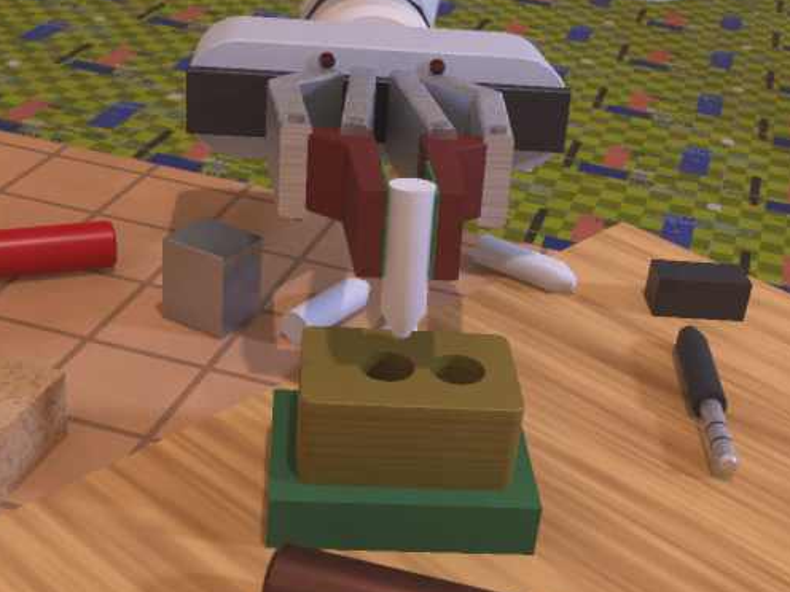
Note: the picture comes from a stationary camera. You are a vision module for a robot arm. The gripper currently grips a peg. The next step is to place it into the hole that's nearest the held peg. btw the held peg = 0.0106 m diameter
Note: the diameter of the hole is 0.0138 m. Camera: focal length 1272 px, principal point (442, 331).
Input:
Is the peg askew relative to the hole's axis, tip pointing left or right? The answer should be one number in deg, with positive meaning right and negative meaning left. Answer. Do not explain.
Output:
2

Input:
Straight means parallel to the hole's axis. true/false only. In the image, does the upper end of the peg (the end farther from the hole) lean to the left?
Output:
true

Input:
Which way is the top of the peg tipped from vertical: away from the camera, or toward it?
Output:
away

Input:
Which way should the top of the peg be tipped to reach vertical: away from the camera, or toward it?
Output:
toward

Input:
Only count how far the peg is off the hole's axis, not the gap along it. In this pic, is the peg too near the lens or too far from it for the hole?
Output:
Too near
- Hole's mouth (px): (386, 366)
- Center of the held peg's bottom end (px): (401, 334)
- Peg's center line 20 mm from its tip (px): (407, 255)
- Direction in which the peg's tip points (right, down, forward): [-0.08, 0.92, 0.39]
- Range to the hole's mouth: 31.1 cm

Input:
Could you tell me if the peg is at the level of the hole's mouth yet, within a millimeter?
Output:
No
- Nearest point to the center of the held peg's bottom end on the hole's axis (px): (391, 323)
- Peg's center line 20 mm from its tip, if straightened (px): (409, 260)
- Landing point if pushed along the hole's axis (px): (396, 377)
